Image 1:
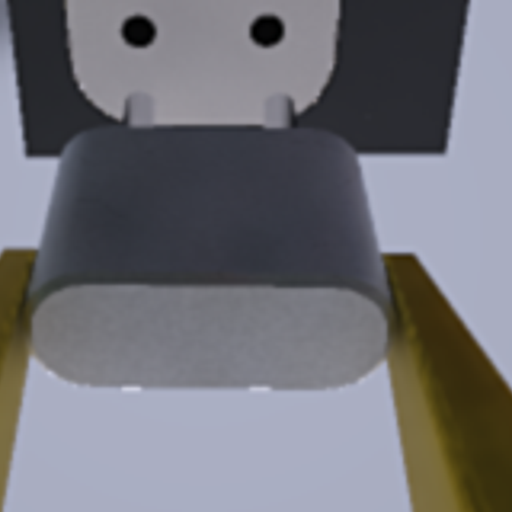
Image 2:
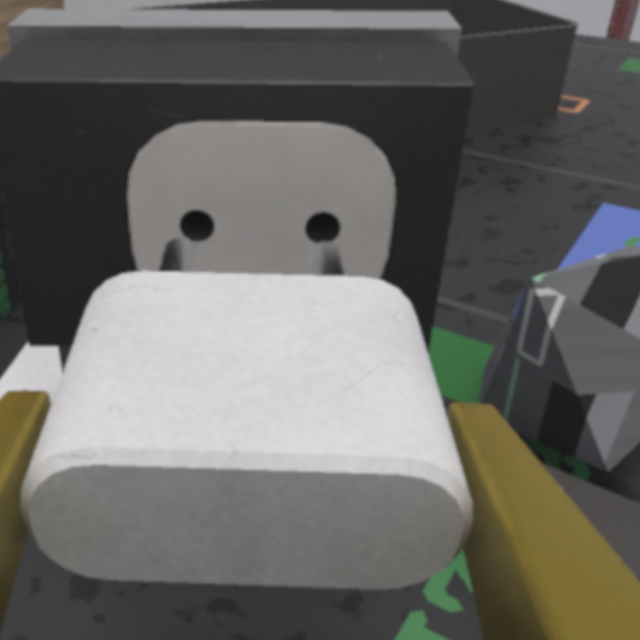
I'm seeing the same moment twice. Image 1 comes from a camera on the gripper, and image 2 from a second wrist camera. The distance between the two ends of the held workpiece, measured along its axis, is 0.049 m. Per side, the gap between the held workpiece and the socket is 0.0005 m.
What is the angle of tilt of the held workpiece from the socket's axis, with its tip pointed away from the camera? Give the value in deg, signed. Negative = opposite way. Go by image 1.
-1

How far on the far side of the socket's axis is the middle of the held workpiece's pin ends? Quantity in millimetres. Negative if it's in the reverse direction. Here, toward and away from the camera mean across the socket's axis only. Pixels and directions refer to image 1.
+3.9

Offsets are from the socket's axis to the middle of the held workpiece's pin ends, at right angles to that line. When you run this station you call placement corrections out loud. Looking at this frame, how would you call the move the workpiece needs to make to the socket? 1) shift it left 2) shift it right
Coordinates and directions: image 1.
1

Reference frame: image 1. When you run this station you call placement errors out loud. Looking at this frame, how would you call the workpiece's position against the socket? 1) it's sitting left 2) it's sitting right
2

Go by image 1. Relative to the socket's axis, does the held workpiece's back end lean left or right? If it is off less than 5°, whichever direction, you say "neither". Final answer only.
neither

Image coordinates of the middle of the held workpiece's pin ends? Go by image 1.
[209, 104]

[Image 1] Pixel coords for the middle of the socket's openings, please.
[203, 31]

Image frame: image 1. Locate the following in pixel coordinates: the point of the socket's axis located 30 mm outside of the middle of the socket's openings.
[205, 130]

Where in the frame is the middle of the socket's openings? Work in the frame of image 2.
[259, 227]

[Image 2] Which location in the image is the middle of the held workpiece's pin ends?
[252, 253]

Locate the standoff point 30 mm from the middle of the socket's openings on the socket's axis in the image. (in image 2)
[254, 337]

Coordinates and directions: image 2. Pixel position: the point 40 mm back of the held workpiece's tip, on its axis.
[246, 458]

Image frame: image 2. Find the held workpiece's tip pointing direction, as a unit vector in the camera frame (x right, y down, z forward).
[0.04, -0.56, 0.82]

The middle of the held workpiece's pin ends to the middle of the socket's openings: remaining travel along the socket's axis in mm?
15.8 mm

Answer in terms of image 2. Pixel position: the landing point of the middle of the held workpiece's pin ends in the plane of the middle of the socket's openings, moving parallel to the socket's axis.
[255, 202]

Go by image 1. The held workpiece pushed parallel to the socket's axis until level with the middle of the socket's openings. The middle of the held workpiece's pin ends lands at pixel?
[208, 55]

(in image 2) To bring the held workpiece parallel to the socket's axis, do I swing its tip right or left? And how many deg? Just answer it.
Right, 1°

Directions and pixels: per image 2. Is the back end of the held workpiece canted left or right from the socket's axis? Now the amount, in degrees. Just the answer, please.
Right, 1°
